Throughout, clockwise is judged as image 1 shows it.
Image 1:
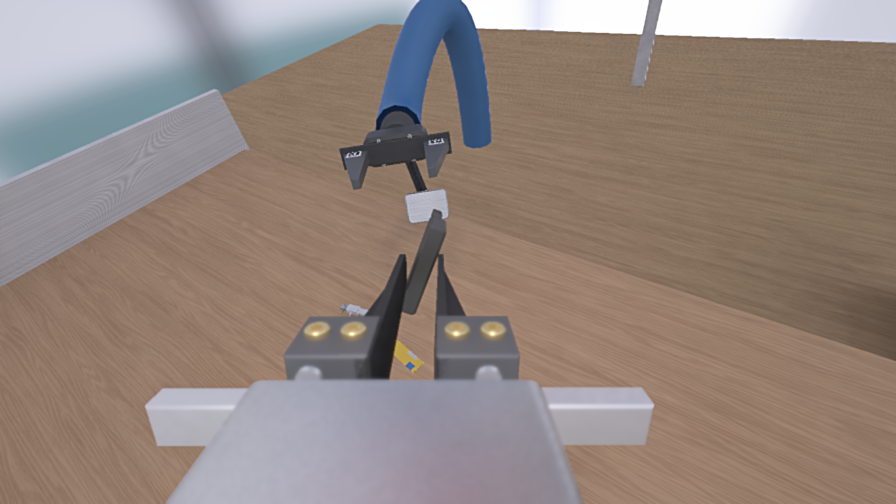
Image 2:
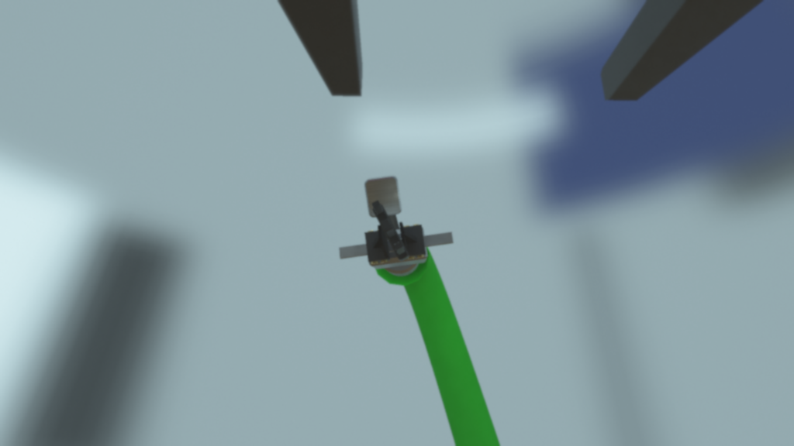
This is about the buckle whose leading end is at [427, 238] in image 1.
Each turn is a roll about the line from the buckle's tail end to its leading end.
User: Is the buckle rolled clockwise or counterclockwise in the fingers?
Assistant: clockwise

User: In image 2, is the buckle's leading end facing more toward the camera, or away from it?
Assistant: toward

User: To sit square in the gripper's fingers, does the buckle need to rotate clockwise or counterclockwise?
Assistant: counterclockwise
